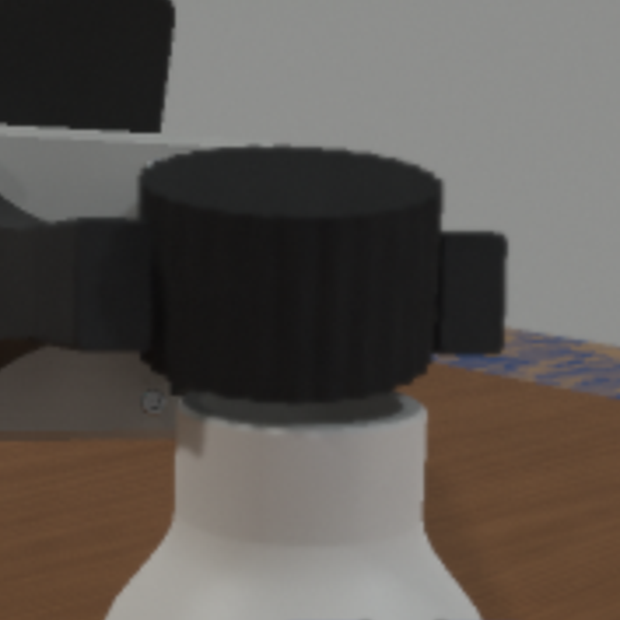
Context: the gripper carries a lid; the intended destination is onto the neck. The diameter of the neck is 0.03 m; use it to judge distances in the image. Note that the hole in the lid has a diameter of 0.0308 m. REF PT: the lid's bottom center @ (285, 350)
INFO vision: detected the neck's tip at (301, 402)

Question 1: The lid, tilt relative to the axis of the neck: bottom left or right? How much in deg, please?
0°

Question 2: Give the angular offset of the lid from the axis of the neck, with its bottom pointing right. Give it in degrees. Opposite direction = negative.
0
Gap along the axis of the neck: 6.1 mm
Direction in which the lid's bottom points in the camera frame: [-0.02, 0.94, 0.34]
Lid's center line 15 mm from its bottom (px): (289, 229)
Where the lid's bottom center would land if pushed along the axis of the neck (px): (284, 400)
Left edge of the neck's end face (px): (182, 398)
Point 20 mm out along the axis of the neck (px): (306, 235)

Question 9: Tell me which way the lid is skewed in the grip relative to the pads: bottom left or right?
Right

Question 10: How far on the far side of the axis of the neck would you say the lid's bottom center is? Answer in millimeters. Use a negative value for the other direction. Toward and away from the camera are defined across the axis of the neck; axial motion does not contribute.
0.6
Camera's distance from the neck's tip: 19.0 cm

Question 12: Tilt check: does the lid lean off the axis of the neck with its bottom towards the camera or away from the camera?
Away

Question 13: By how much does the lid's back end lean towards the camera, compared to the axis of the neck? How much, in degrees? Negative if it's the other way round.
10
